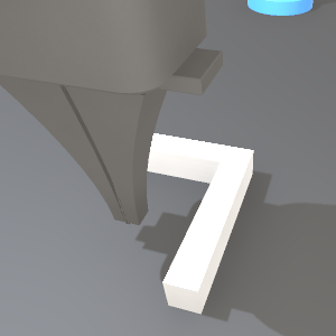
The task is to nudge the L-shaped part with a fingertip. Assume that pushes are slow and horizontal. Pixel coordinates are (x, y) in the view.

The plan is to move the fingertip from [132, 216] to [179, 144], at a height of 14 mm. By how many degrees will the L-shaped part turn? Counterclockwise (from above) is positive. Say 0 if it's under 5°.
-11

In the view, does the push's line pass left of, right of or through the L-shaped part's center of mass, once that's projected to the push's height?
Left of it

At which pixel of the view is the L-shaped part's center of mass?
[195, 188]

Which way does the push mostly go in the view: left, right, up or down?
up
